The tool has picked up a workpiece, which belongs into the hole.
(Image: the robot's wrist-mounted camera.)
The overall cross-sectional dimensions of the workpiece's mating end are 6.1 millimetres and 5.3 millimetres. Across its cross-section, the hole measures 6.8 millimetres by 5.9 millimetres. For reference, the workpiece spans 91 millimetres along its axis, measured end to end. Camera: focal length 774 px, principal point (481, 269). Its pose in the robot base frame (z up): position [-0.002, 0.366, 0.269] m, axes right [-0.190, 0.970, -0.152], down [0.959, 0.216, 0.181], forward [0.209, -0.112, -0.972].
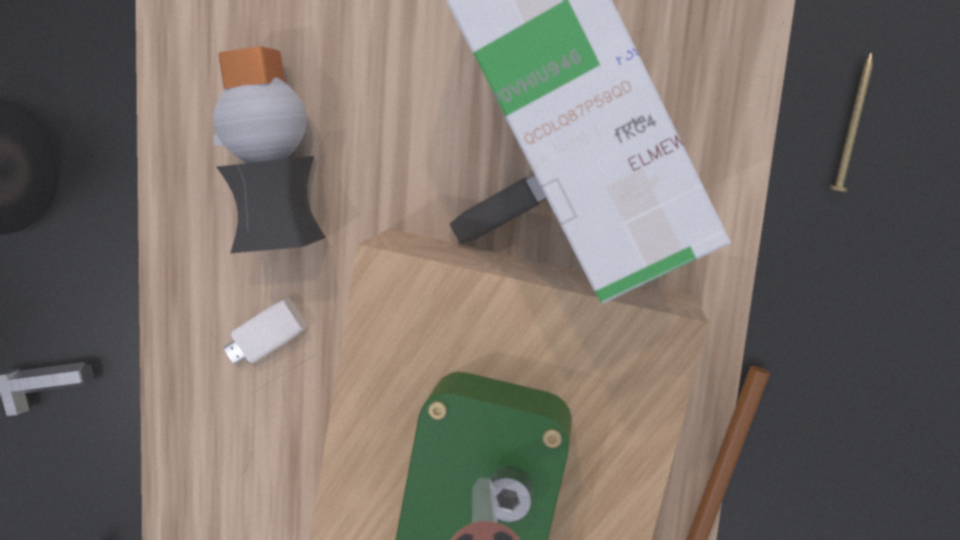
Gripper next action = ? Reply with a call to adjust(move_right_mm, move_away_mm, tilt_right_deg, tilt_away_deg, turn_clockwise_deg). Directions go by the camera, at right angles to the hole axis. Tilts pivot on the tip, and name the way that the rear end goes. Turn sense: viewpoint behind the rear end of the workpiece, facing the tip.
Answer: adjust(7.4, 1.9, -6, 11, 8)
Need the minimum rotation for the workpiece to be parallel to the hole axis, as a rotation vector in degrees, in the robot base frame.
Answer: [7, 10, 0]
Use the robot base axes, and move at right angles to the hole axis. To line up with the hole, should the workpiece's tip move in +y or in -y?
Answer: +y
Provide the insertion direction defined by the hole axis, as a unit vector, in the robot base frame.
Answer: [0.00, 0.00, -1.00]
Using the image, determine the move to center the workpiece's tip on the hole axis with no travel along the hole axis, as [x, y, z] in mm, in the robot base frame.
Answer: [2.4, 7.3, 0.0]
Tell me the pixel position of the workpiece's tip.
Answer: (483, 487)
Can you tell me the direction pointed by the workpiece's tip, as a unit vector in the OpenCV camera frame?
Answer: [-0.01, -0.03, 1.00]
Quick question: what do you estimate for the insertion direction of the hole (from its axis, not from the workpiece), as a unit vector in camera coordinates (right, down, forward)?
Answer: [0.15, -0.18, 0.97]
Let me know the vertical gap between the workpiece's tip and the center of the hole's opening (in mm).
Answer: 1
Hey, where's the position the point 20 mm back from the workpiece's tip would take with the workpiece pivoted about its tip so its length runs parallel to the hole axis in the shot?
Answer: (471, 522)
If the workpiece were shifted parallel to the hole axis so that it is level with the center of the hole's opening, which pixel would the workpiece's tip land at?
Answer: (484, 486)
